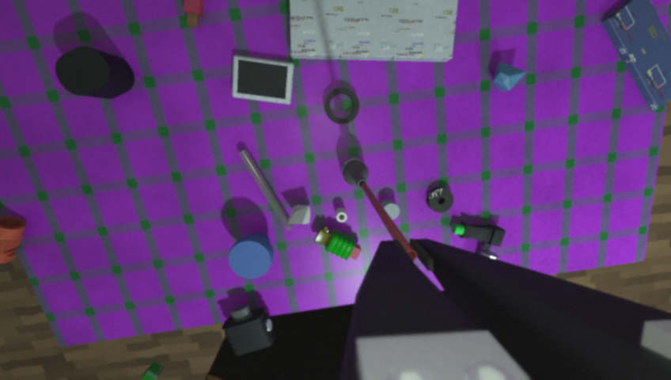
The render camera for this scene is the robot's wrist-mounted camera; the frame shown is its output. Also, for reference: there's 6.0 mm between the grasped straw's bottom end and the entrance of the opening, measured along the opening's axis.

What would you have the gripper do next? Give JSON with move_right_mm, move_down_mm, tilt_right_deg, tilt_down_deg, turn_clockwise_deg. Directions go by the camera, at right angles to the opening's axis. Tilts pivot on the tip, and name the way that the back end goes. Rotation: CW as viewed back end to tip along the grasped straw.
{"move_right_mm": 0.0, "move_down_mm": 0.4, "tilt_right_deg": 0, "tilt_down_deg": 0, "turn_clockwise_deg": 0}
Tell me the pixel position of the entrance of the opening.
(362, 184)
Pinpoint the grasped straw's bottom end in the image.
(363, 185)
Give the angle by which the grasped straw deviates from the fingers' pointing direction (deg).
3
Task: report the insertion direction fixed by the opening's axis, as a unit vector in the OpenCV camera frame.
[-0.04, -0.23, 0.97]
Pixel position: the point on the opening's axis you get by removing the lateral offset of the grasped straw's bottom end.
(363, 185)
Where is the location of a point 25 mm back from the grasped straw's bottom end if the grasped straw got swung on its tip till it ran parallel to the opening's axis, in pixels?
(368, 192)
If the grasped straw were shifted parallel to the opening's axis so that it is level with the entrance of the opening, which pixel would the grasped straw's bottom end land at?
(362, 183)
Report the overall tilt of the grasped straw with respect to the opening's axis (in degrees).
0
